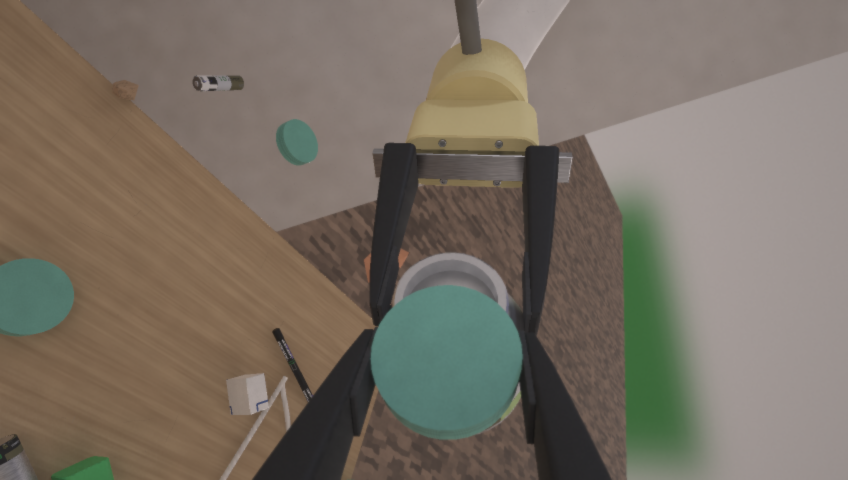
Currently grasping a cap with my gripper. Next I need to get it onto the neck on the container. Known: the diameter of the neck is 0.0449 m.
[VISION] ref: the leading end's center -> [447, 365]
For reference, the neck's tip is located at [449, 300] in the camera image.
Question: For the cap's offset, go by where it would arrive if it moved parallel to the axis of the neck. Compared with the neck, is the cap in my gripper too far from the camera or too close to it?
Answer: It's too close to the camera.

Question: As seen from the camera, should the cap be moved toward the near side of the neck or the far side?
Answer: far
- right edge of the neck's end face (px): [505, 294]
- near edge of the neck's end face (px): [455, 353]
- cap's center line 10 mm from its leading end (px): [446, 354]
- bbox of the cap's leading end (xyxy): [377, 301, 519, 439]
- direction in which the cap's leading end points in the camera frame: [0.09, 0.56, 0.83]
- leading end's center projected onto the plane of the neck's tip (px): [447, 366]
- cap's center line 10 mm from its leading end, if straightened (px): [446, 354]
